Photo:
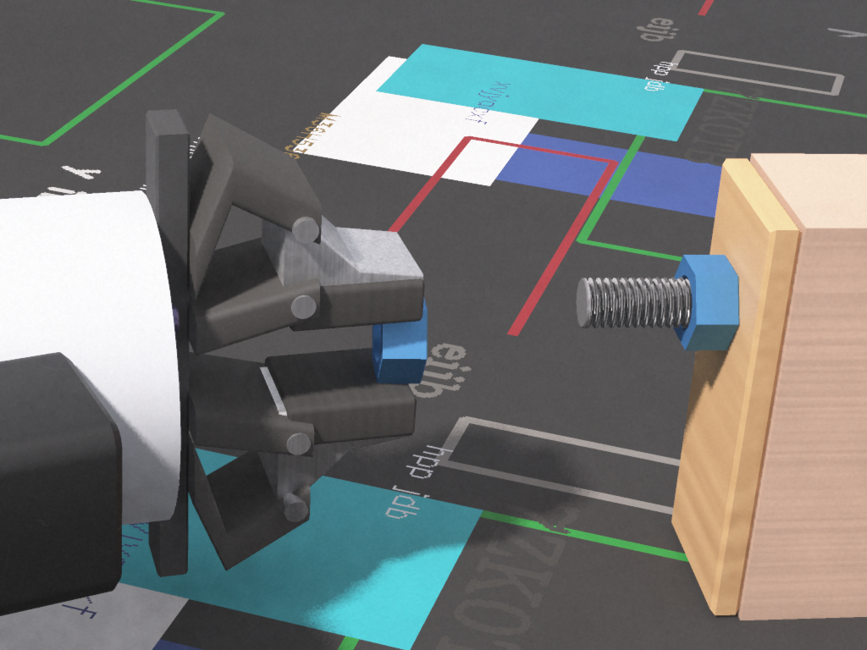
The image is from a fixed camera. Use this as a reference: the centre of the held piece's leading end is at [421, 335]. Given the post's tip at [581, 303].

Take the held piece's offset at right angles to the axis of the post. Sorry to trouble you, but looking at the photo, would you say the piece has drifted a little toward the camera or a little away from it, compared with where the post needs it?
away
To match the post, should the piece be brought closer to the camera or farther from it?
Closer
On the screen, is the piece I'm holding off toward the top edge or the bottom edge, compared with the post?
bottom
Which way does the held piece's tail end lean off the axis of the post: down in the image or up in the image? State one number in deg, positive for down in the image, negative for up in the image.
-0.9
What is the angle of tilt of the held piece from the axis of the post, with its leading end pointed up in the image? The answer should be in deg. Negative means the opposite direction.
-0.9
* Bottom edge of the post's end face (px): [581, 328]
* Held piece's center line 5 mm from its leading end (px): [395, 335]
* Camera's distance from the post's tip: 36.7 cm
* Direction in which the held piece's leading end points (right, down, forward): [0.99, 0.01, 0.15]
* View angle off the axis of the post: 77.0 deg
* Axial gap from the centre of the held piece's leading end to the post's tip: 30 mm
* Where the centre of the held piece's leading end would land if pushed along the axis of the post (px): [575, 334]
